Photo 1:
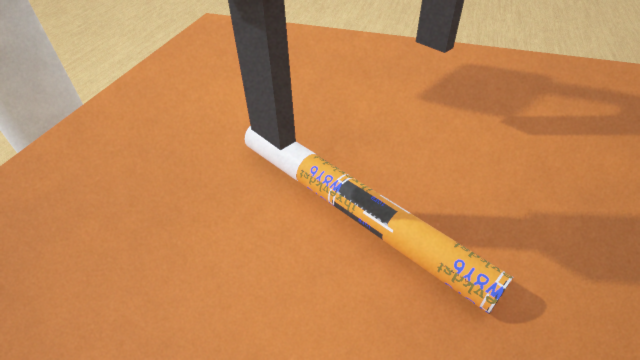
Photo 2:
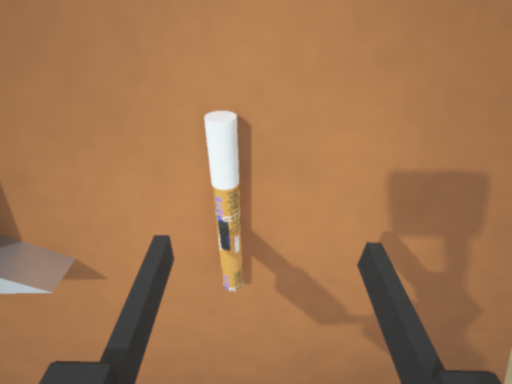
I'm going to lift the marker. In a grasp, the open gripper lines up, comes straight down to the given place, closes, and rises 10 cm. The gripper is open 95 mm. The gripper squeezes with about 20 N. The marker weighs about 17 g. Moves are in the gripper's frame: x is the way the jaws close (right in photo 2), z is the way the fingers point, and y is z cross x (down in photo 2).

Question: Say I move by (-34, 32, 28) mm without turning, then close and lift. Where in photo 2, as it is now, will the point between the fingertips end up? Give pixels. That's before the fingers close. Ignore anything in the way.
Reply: (211, 248)

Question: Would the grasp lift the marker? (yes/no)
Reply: no

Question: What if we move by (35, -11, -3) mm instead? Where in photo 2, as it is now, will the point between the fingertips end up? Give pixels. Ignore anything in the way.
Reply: (344, 241)

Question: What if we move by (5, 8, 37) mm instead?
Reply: (273, 215)

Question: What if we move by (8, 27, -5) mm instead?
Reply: (279, 291)

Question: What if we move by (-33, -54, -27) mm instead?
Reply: (172, 194)

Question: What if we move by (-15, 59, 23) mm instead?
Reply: (239, 280)

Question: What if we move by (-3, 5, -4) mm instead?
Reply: (261, 263)
